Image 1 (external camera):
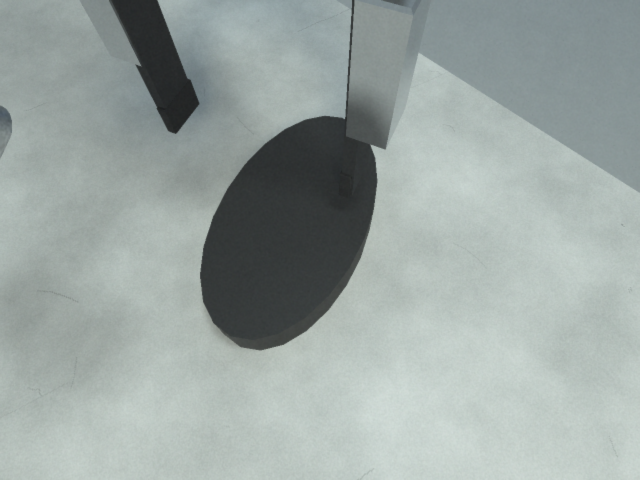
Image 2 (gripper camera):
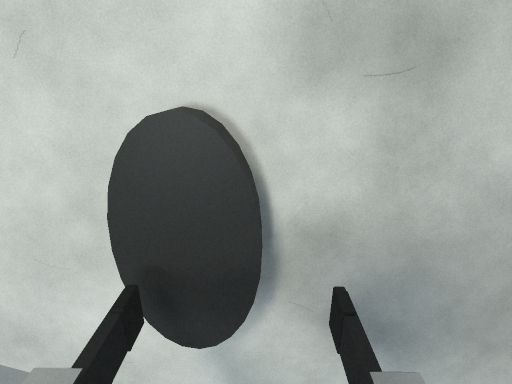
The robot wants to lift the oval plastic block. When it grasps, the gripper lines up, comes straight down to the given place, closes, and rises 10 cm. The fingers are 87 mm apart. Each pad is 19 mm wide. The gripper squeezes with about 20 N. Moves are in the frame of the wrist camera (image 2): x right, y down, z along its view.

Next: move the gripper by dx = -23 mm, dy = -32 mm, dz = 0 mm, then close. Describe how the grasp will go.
The fingers miss it, and close on air.
